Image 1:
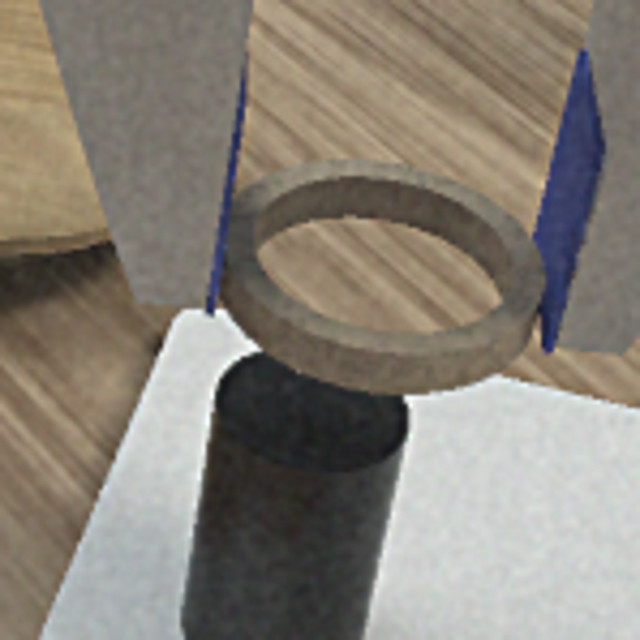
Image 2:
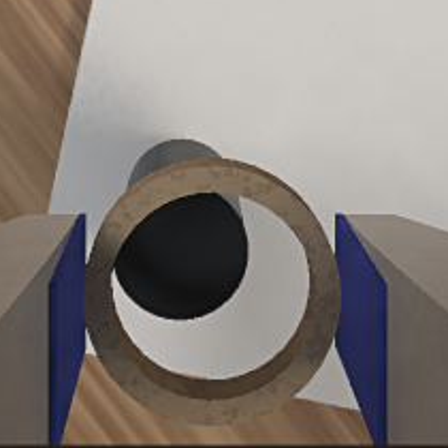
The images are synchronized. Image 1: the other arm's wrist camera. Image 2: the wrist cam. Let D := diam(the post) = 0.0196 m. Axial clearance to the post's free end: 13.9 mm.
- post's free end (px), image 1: x=312, y=407
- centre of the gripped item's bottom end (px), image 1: x=375, y=293
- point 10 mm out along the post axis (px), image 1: x=327, y=327
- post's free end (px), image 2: x=179, y=251
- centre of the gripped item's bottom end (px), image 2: x=210, y=280
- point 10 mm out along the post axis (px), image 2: x=179, y=277
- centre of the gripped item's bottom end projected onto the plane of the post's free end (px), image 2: x=207, y=244
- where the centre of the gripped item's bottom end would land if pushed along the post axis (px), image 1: x=352, y=404

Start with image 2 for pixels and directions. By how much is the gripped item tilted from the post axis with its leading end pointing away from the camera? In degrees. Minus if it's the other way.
0

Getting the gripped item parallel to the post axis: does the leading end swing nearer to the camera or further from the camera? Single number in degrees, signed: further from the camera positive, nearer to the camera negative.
0

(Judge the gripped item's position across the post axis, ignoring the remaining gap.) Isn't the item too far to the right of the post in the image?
Yes

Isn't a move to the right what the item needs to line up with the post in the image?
No

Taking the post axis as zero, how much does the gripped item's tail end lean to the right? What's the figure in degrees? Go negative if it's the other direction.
0

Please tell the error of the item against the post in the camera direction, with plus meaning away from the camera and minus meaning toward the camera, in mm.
-0.9 mm

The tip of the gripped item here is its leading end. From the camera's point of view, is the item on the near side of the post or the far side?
The near side.
